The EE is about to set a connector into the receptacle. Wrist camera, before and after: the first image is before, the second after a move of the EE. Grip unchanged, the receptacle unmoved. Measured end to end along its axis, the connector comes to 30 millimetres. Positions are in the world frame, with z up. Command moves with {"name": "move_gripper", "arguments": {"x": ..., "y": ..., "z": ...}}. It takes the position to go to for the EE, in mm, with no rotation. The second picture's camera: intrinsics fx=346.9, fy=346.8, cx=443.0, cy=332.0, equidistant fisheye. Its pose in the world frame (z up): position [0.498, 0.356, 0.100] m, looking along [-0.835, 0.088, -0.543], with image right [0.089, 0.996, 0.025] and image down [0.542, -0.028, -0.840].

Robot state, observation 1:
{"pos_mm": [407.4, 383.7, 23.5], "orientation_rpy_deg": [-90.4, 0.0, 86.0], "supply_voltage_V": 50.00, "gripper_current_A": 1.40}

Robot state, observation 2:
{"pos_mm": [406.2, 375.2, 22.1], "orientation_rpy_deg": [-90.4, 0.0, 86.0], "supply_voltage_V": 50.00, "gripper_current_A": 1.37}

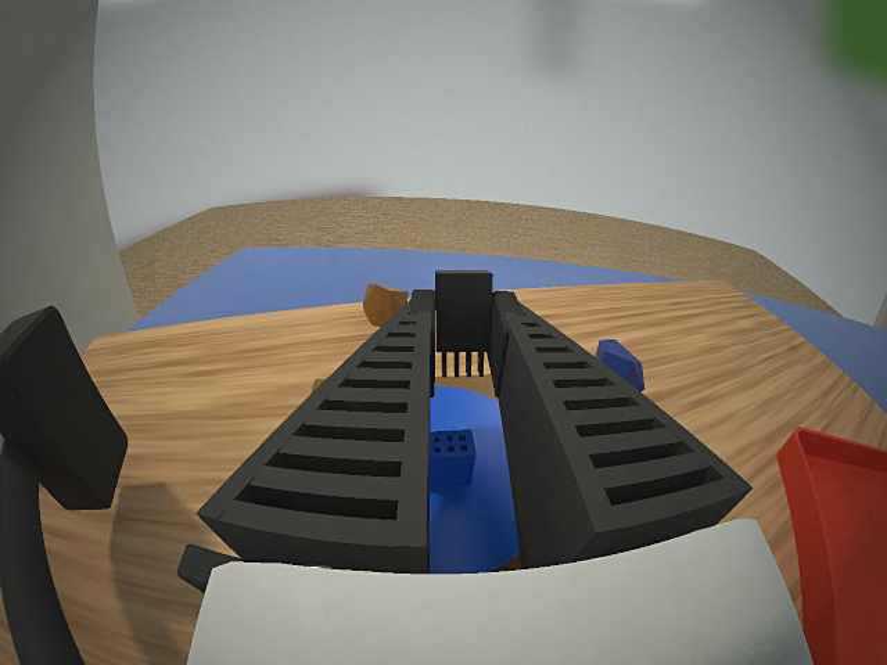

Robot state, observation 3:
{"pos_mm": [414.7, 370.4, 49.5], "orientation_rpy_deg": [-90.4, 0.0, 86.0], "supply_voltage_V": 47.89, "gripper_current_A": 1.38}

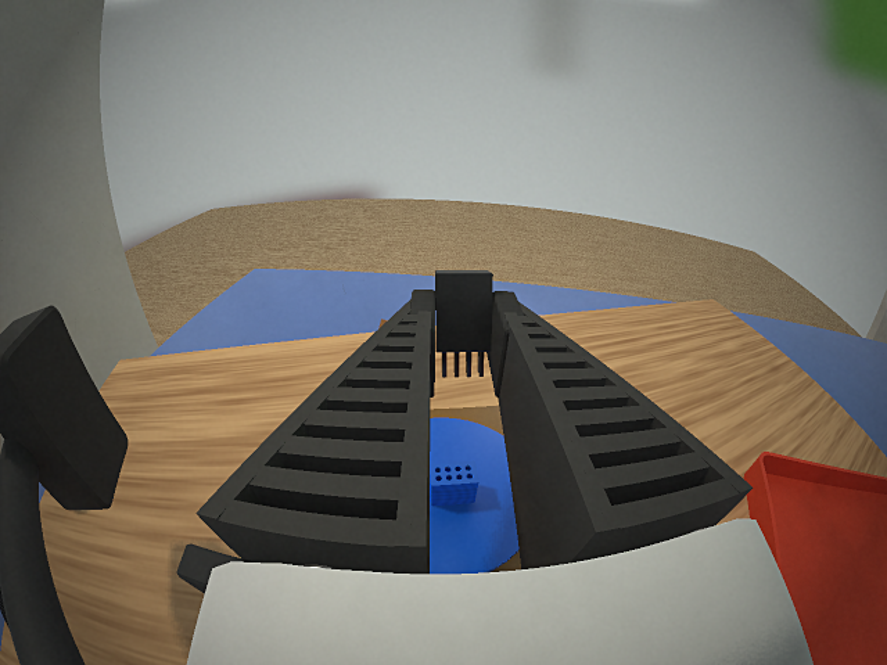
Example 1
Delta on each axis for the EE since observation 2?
[8.5, -4.8, 27.4]
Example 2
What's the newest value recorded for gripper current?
1.38 A
